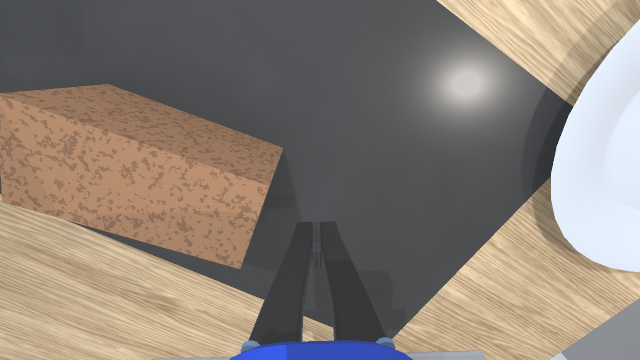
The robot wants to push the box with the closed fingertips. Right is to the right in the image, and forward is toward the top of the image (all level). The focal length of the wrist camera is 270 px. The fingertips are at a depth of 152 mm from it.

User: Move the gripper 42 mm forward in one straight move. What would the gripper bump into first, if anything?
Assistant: Nothing
